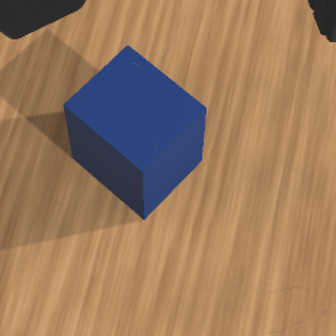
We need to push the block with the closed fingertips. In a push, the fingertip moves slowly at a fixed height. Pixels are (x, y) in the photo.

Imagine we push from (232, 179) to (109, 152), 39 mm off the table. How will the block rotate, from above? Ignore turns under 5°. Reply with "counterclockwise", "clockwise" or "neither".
clockwise
